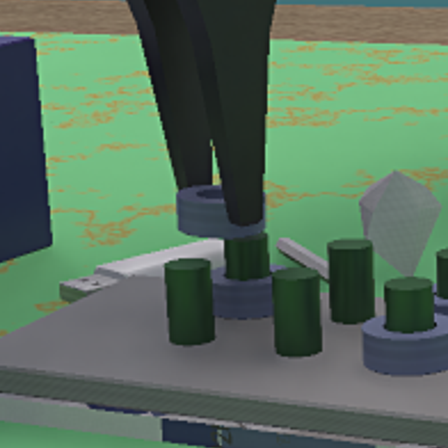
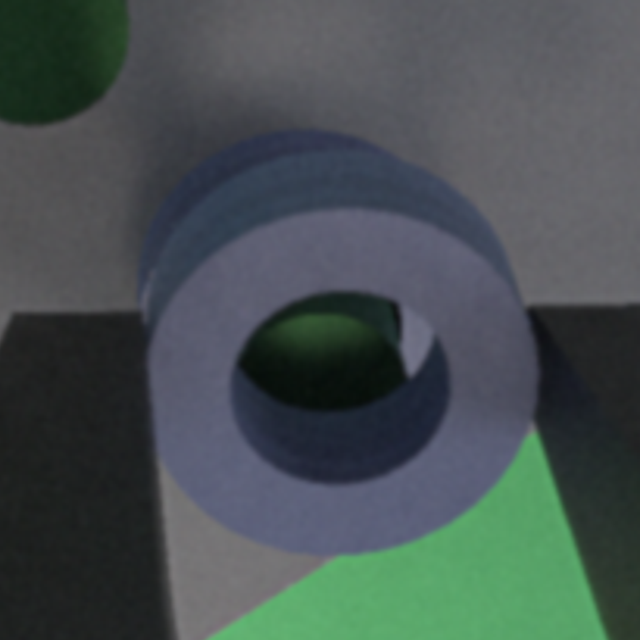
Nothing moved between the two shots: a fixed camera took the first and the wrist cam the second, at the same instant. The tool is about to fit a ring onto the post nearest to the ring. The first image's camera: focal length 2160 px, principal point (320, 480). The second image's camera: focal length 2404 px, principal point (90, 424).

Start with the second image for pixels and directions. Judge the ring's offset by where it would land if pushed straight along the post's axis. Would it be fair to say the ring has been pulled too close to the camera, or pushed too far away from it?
pulled
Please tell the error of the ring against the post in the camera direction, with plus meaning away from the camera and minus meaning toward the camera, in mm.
-5.7 mm
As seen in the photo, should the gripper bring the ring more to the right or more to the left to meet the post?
It should bring it more to the left.
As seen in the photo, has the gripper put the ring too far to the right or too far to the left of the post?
It has put it too far to the right.
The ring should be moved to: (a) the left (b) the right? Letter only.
a
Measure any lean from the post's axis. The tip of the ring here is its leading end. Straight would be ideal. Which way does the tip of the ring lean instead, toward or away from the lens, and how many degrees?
Toward the lens, 2°
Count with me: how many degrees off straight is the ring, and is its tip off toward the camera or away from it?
2 degrees, toward the camera.
